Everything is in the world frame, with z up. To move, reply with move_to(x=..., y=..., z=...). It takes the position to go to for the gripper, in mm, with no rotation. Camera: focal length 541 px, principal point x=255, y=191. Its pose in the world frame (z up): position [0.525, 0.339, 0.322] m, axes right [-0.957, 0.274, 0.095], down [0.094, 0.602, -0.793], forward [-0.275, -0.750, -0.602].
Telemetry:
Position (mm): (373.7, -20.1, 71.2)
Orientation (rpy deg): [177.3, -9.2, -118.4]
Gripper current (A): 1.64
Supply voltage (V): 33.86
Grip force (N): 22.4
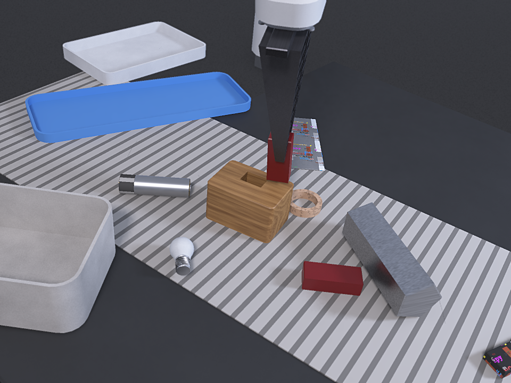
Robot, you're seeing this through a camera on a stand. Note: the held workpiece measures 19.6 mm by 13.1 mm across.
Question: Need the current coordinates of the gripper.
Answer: (373.7, -20.1, 71.2)

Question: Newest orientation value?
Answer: [177.3, -9.2, -118.4]
